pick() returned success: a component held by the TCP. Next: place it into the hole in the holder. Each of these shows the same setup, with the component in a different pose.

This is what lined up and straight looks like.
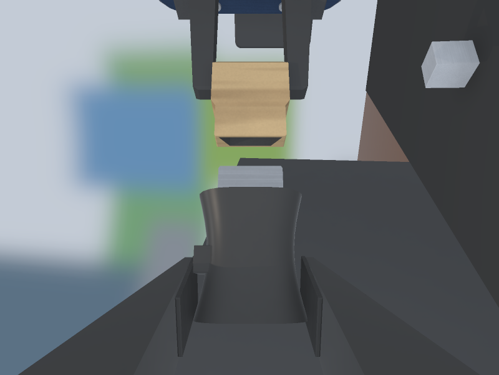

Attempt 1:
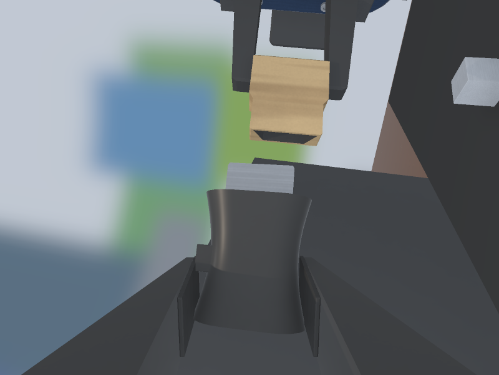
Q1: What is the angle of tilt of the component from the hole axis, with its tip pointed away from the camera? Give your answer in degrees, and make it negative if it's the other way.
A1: -7
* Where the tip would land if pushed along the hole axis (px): (265, 131)

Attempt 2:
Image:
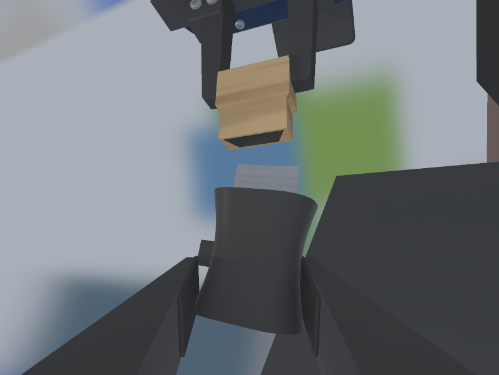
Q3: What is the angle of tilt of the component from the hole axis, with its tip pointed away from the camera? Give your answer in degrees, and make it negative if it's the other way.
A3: -8
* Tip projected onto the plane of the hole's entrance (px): (270, 138)

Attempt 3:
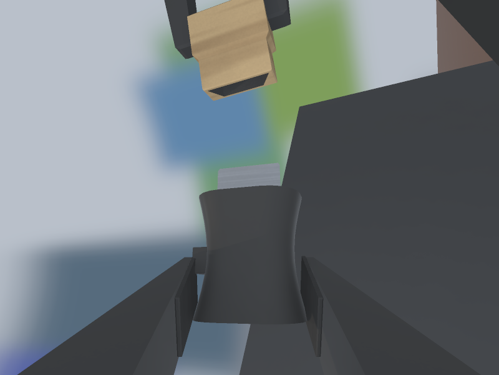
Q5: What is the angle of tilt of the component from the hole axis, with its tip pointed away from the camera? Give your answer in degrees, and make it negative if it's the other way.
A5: +7
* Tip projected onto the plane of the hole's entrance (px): (238, 93)

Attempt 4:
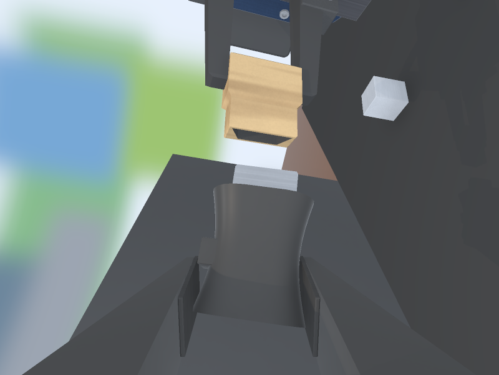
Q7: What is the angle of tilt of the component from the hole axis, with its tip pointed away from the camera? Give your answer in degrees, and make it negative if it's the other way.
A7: +2
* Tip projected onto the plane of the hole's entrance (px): (267, 139)

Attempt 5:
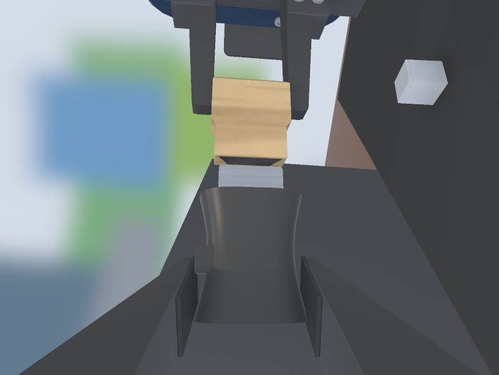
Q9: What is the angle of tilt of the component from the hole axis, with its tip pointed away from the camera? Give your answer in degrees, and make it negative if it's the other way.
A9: 0
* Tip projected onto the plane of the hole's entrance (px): (250, 161)

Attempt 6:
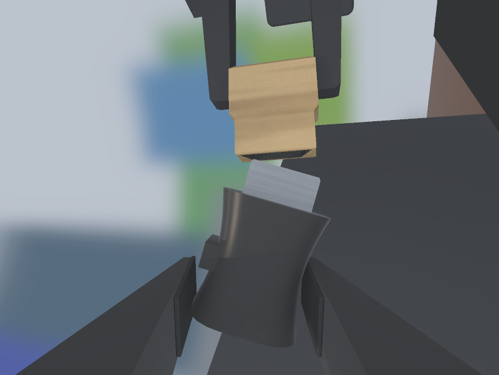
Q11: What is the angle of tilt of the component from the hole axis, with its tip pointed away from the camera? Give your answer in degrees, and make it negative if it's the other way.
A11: -11
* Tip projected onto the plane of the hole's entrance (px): (284, 154)

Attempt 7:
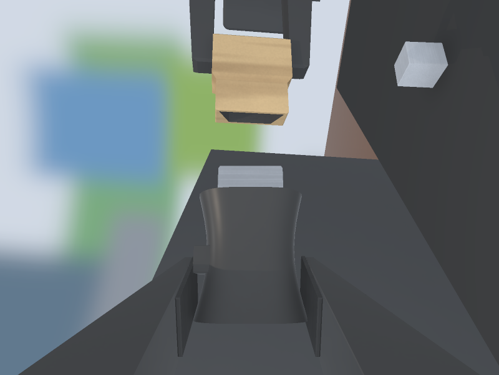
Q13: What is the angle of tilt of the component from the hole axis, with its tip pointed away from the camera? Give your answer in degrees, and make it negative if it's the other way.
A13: +1
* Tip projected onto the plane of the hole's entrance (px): (250, 124)
